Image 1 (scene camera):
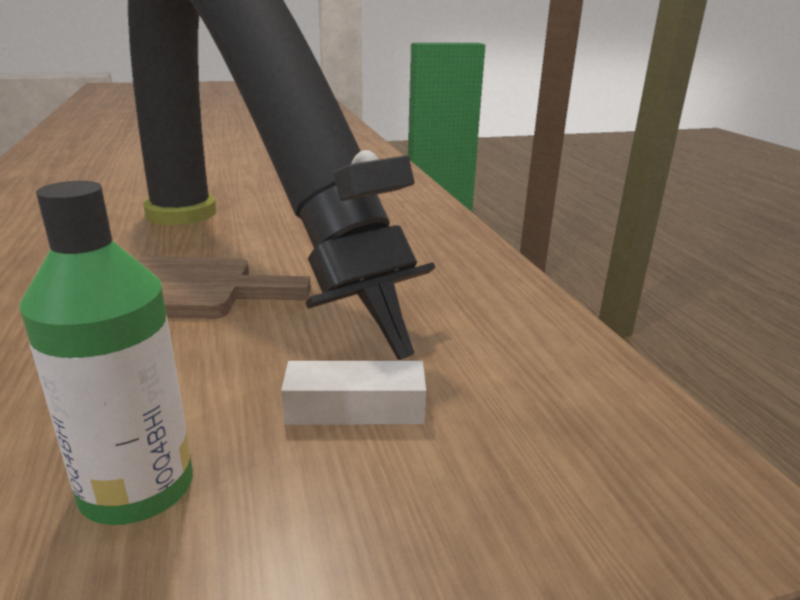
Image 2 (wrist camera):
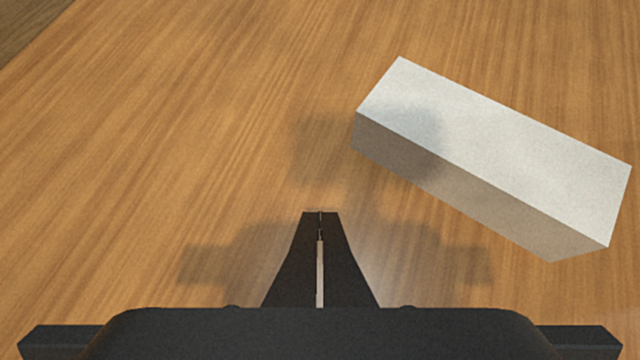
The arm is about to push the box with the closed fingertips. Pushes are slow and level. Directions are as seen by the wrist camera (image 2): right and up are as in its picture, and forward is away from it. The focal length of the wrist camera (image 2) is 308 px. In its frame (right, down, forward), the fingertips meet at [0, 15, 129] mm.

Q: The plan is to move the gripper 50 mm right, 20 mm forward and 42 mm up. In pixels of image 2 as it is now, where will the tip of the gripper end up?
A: [423, 124]

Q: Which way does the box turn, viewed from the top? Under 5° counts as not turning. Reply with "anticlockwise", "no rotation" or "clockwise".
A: clockwise
